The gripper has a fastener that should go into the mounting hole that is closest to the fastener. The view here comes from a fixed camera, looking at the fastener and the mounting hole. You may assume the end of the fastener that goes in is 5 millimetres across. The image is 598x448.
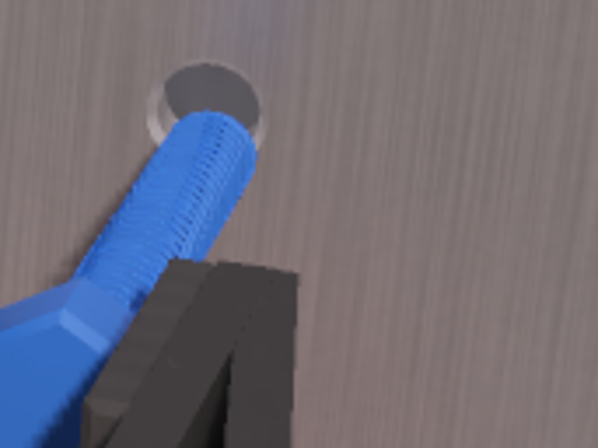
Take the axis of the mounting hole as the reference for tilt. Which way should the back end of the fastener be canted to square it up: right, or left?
It should be canted right.
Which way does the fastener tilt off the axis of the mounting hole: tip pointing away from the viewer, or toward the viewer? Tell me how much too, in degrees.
4 degrees away
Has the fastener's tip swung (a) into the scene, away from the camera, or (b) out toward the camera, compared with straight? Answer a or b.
a
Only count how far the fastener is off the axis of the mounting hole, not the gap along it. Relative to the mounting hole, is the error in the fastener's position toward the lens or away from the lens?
Toward the lens
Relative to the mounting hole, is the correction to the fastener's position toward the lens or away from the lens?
Away from the lens
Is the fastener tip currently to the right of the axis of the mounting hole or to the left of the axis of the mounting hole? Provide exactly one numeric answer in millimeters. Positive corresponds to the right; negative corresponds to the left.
+0.9
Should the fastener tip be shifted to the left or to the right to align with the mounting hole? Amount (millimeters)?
0.9 mm left
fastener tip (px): (211,153)
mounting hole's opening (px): (206,115)
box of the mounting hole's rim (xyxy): [155, 67, 258, 162]
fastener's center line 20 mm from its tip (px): (132,278)
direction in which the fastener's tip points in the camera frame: [0.33, -0.28, 0.90]
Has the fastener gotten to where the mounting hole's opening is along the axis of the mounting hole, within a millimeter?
no
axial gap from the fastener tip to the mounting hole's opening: 6.2 mm
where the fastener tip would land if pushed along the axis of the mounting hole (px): (227,108)
